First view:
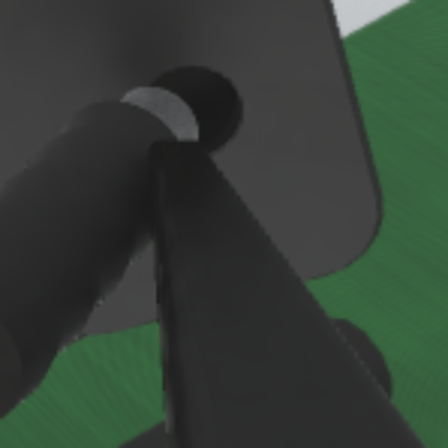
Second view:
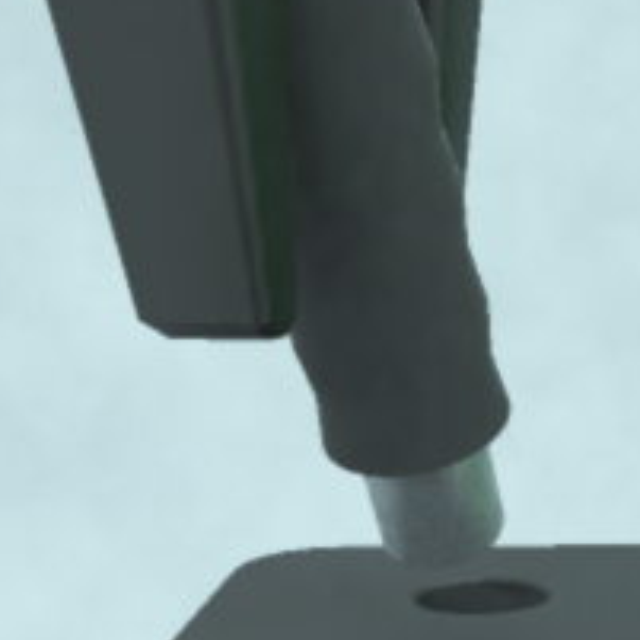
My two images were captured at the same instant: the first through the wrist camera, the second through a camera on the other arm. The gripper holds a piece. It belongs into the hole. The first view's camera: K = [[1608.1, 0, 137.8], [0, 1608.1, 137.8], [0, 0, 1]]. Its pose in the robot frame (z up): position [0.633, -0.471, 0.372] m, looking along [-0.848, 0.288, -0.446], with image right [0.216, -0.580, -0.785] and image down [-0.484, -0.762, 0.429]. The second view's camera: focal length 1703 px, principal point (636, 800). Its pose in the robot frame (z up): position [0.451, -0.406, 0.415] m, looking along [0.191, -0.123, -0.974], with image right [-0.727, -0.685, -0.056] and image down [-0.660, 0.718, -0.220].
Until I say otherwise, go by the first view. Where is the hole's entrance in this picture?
(191, 113)
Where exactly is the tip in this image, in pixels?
(157, 127)
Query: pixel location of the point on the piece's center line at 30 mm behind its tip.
(30, 268)
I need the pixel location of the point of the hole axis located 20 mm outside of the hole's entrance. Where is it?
(203, 208)
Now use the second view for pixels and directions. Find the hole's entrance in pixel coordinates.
(482, 594)
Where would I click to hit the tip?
(444, 532)
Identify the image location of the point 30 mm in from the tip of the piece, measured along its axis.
(339, 127)
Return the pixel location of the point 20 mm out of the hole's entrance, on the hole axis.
(470, 323)
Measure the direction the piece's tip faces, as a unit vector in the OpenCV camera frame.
[0.14, 0.71, 0.69]
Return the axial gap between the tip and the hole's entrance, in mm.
5.6 mm
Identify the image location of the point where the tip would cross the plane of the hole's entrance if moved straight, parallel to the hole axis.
(448, 606)
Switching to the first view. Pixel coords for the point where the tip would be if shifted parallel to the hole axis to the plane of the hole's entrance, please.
(154, 103)
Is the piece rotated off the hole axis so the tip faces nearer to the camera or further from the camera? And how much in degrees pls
Further, 3.9°
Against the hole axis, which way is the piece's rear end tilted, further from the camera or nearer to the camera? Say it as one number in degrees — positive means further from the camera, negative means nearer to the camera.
-3.9
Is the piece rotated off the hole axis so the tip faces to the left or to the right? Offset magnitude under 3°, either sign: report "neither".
Right
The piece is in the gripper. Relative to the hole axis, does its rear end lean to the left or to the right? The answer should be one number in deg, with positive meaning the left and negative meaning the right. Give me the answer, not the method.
22.7
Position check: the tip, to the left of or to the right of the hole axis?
Left
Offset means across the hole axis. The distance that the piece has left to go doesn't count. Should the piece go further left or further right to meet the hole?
right
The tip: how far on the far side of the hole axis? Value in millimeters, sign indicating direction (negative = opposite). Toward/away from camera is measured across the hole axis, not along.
-1.6
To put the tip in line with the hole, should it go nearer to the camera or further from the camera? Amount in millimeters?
Further, 1.6 mm
